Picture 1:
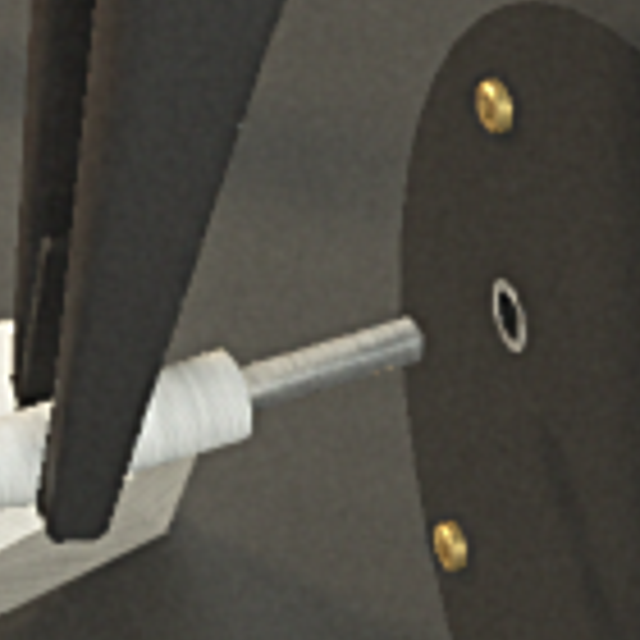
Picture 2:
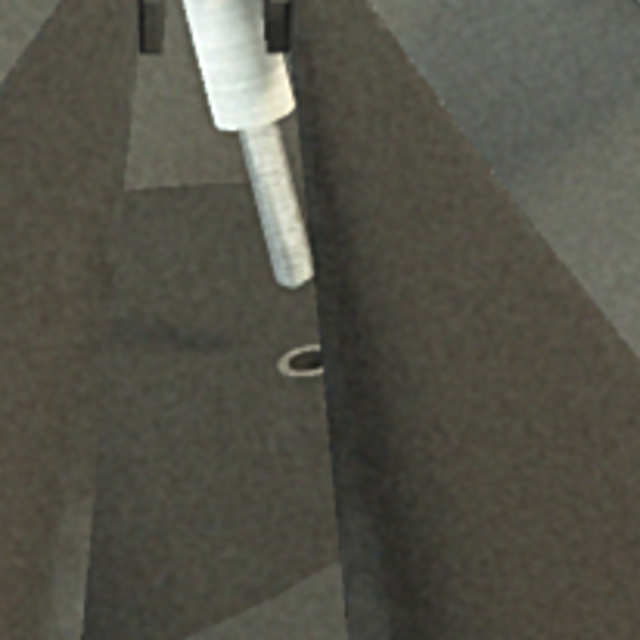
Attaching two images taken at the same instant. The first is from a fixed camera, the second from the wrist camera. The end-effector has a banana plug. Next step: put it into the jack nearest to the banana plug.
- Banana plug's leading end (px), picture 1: (417, 337)
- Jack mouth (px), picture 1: (509, 315)
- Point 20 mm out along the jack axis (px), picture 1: (300, 370)
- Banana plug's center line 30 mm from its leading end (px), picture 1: (106, 433)
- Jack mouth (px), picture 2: (310, 360)
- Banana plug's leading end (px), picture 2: (296, 280)
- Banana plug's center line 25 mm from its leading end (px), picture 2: (237, 47)
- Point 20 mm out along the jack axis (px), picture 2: (274, 177)
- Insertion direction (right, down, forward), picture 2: [0.19, 0.96, 0.21]
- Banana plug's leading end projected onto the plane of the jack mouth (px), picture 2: (312, 360)
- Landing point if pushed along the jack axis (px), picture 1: (507, 314)
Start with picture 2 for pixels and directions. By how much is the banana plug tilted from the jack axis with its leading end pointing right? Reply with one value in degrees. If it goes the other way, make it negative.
3
